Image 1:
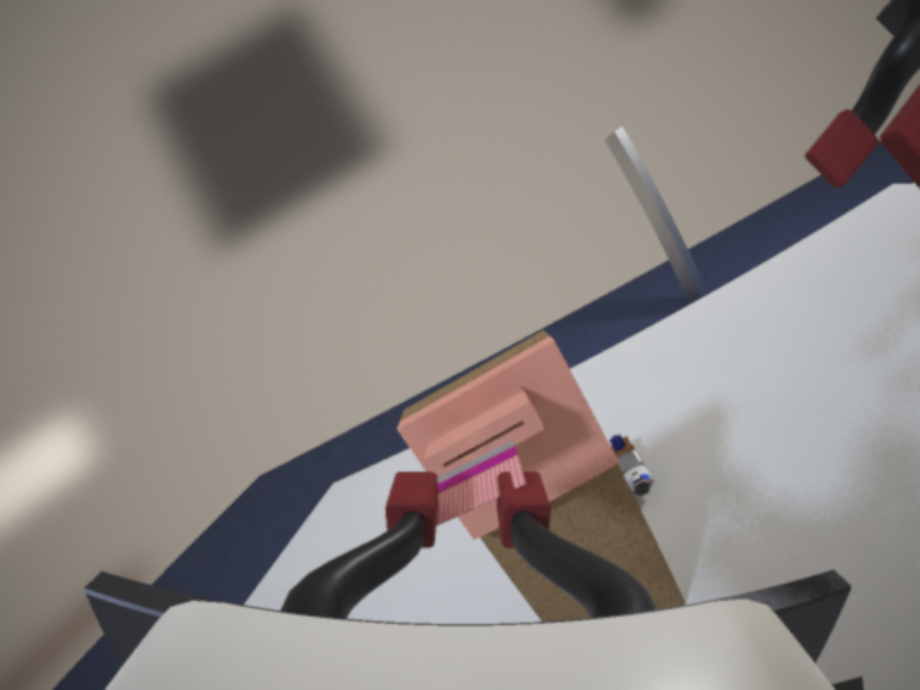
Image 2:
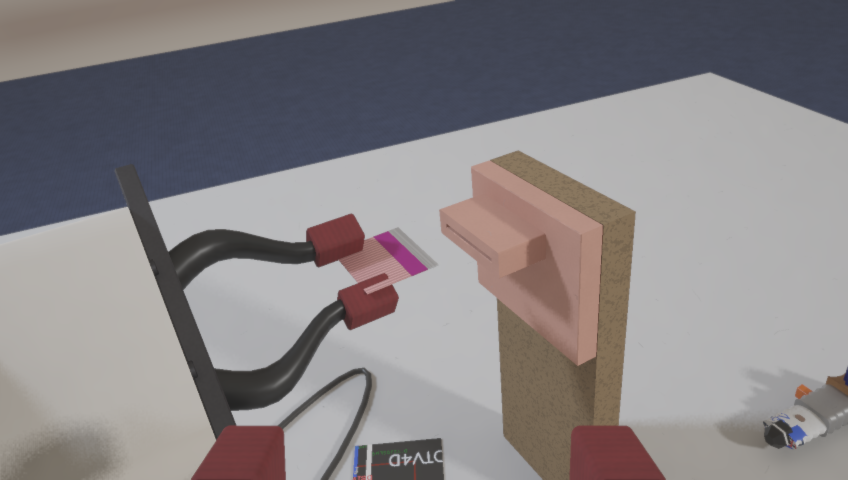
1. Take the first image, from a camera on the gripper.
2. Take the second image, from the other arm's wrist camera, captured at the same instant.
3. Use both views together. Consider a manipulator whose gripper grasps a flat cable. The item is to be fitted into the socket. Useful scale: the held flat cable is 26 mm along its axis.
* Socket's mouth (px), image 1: [483, 445]
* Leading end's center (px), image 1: [468, 463]
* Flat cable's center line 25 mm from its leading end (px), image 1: [470, 508]
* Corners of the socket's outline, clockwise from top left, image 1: [442, 464], [522, 420], [525, 424], [445, 467]
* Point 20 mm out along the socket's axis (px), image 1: [486, 472]
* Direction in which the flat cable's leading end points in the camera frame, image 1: [-0.01, -0.18, 0.98]
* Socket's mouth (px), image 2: [467, 242]
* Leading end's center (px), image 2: [417, 245]
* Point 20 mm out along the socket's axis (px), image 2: [417, 261]
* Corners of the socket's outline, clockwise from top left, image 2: [446, 224], [490, 258], [491, 262], [446, 227]
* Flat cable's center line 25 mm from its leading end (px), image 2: [350, 271]
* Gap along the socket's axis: 1.79 cm
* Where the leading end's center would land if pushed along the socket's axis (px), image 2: [461, 228]
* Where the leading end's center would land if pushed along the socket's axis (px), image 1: [467, 439]
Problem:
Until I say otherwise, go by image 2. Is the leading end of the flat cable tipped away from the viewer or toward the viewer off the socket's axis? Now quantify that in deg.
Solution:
Toward, 0.1°
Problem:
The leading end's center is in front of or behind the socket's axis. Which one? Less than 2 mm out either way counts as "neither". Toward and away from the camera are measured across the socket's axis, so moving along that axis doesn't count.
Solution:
neither
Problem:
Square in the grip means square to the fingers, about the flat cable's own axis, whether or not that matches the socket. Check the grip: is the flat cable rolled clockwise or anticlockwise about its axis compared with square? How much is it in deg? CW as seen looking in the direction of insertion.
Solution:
Anticlockwise, 28.6°
